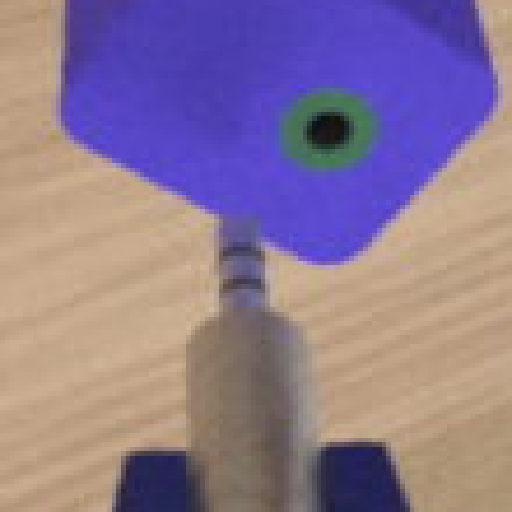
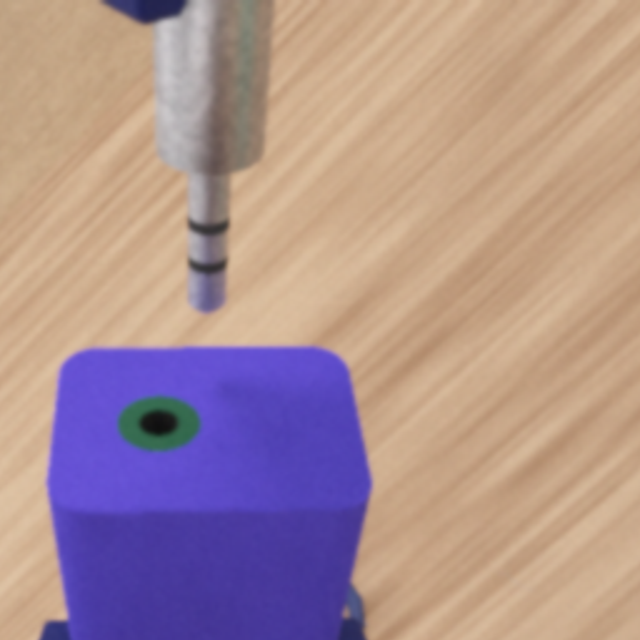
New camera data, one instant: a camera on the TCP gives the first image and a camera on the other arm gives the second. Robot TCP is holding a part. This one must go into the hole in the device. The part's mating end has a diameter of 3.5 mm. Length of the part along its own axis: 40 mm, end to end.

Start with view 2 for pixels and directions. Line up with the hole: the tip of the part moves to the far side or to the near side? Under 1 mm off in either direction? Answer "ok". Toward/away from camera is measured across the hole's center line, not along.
near side

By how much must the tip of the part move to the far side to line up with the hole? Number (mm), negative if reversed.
-6.4

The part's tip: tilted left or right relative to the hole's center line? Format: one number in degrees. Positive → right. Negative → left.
0.0

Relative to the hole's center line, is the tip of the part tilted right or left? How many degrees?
0.0 deg

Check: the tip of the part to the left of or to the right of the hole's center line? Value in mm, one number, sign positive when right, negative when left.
4.3

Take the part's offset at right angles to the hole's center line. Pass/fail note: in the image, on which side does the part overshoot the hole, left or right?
Right

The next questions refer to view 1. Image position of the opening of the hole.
(328,130)

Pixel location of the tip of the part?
(238,227)

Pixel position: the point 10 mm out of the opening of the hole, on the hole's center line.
(339,211)

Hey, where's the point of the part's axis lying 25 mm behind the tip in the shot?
(255,472)

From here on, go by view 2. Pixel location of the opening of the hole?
(159,423)

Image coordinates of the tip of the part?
(206,305)

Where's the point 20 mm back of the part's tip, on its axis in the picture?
(212,65)

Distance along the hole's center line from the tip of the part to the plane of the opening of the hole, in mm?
8.2 mm

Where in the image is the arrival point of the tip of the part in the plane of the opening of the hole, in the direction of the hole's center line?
(204,379)

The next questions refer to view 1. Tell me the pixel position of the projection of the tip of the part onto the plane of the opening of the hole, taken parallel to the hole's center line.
(234,161)
